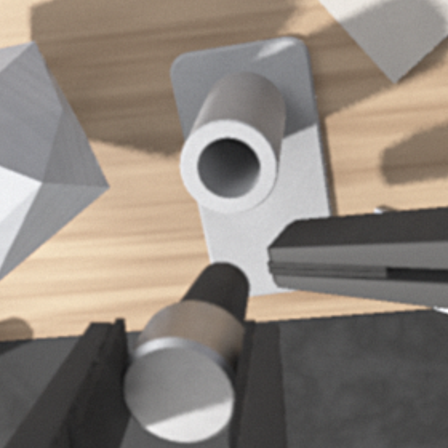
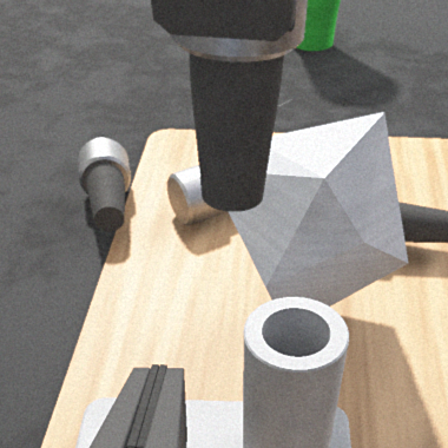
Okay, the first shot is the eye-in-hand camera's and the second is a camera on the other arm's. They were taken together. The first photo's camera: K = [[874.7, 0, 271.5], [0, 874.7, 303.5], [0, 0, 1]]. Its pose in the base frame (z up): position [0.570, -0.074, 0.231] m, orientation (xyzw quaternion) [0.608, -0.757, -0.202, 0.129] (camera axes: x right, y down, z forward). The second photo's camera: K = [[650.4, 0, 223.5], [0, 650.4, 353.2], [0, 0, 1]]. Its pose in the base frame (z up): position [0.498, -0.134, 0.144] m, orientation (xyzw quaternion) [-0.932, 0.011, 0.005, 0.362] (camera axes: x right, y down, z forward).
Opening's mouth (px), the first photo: (228, 168)
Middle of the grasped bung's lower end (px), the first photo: (223, 285)
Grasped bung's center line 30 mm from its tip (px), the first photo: (191, 364)
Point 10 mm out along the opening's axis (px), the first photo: (224, 184)
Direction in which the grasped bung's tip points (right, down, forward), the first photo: [0.13, -0.45, 0.89]
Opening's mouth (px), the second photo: (296, 331)
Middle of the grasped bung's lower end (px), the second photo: (232, 195)
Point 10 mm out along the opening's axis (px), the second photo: (299, 295)
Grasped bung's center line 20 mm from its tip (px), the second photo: (235, 75)
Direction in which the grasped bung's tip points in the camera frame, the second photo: [-0.02, 0.73, 0.69]
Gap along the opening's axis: 32 mm
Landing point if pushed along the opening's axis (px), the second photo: (233, 328)
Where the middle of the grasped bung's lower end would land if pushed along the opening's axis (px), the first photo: (237, 222)
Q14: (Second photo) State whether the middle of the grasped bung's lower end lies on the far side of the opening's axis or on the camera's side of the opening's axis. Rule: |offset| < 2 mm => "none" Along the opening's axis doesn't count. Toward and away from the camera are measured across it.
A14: none
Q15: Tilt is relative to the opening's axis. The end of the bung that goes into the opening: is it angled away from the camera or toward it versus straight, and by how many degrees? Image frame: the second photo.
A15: Toward the camera, 4°
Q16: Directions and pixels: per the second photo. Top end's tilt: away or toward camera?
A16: away
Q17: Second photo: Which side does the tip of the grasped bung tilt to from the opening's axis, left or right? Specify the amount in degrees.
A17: Left, 2°
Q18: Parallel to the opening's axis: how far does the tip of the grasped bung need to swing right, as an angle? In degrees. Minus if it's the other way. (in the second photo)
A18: 2
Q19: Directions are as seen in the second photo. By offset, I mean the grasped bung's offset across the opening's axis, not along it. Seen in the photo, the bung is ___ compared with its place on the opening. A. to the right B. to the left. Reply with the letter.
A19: B
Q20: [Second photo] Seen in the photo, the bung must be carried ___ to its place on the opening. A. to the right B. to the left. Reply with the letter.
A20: A
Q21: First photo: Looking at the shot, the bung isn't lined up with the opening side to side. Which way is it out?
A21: Right
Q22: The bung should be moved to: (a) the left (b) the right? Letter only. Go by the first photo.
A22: a
